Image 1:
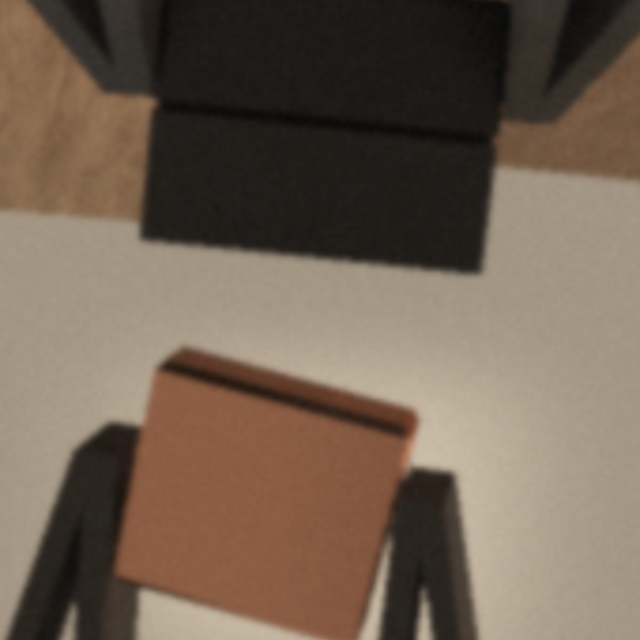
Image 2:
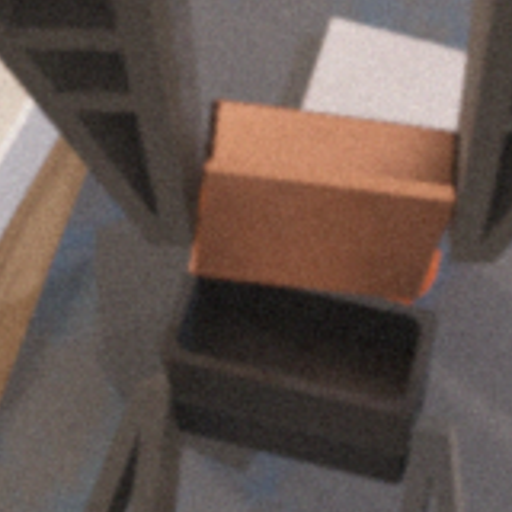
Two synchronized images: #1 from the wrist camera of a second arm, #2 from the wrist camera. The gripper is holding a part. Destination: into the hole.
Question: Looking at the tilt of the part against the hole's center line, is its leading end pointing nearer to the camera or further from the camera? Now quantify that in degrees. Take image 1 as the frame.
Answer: 3° nearer

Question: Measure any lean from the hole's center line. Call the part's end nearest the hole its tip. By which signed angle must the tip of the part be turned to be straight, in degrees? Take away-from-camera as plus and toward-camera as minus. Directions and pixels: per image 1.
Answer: +3°

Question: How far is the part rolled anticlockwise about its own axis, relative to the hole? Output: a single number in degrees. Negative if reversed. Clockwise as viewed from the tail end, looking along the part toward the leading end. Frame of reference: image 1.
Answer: +11

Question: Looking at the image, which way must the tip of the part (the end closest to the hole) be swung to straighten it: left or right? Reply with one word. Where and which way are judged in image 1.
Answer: left

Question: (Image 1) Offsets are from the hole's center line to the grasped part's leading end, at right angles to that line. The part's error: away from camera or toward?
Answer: Away from the camera.

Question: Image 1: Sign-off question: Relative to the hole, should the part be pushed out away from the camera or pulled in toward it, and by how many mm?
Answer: In toward the camera, 2.8 mm

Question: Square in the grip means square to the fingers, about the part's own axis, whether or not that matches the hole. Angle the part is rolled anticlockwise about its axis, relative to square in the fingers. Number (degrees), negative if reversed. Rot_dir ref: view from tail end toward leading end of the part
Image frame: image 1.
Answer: 0
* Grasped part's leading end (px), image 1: [291, 384]
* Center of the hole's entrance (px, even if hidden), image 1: [309, 246]
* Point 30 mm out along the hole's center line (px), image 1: [274, 565]
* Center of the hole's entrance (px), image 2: [299, 333]
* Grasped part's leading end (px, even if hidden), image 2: [306, 258]
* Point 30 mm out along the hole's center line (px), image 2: [295, 201]
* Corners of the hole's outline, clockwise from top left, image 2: [199, 265], [425, 319], [403, 404], [171, 348]
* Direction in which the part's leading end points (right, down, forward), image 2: [-0.12, 0.37, 0.92]
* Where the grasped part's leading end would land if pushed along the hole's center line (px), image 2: [306, 312]
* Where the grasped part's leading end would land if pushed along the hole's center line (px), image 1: [306, 242]

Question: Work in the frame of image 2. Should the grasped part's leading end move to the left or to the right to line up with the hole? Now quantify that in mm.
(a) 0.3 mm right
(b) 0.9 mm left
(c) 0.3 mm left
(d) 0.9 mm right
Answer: b

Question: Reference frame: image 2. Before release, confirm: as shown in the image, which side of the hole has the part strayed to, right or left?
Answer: Right
